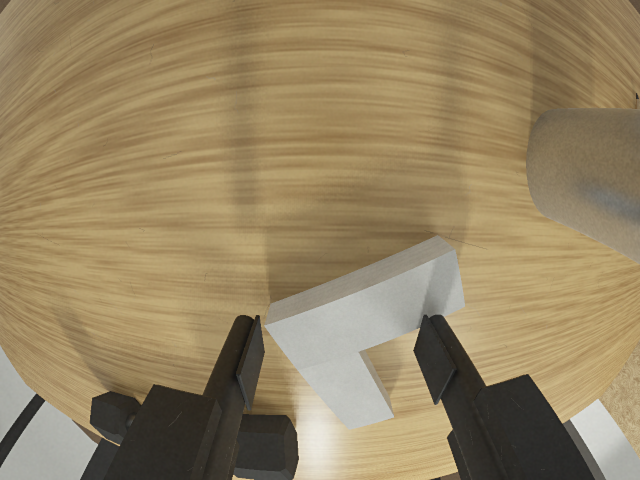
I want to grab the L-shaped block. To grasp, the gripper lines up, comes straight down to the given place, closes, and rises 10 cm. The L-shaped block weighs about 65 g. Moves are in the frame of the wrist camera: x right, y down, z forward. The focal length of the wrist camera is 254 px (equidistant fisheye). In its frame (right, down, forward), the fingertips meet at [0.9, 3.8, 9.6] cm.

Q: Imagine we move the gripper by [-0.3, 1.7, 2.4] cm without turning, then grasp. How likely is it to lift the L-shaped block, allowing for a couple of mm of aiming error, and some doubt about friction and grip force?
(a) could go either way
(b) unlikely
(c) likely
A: c

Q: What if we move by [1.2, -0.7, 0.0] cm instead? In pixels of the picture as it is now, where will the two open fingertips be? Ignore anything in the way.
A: [291, 319] and [444, 315]

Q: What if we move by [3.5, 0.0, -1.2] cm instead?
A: [352, 347] and [498, 332]

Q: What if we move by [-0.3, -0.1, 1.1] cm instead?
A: [261, 322] and [403, 323]

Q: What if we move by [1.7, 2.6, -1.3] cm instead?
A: [303, 407] and [456, 393]

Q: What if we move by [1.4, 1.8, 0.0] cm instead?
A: [296, 373] and [440, 366]
